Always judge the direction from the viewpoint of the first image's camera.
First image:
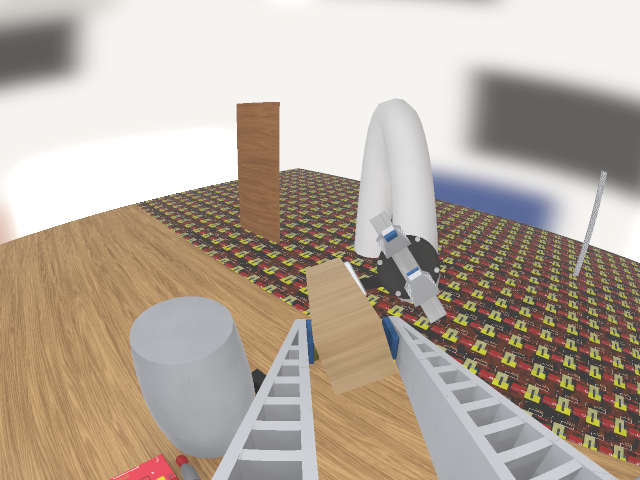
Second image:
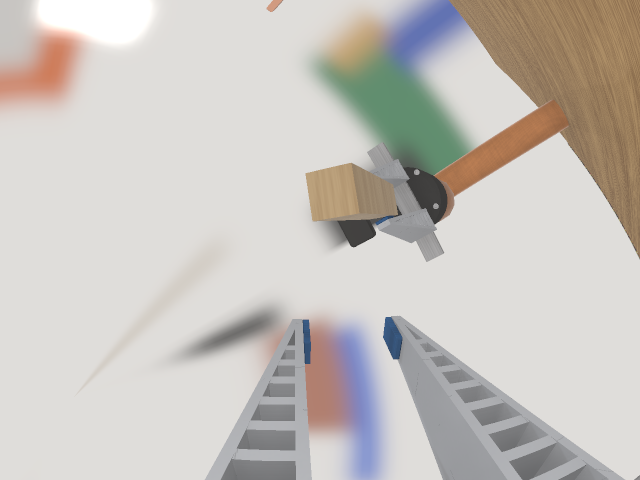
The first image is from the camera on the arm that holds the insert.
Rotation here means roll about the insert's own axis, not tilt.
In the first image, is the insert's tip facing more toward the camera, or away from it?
Away
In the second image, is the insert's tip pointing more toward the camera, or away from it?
Toward
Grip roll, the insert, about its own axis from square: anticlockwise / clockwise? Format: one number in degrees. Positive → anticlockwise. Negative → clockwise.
20
